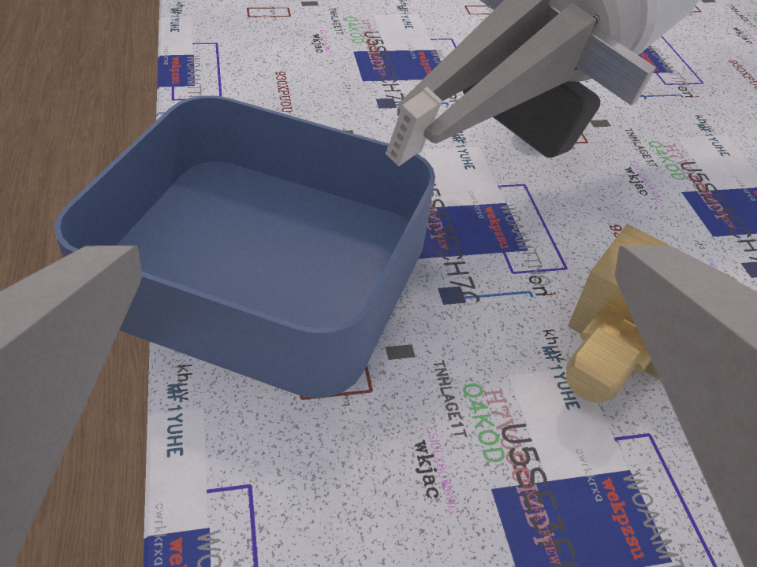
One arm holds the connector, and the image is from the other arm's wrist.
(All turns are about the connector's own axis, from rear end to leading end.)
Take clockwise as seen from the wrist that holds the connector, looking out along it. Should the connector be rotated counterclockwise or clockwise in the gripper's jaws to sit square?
clockwise
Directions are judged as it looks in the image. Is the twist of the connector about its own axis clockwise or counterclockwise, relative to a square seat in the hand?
clockwise
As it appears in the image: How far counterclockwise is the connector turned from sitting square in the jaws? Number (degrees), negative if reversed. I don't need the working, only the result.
-7
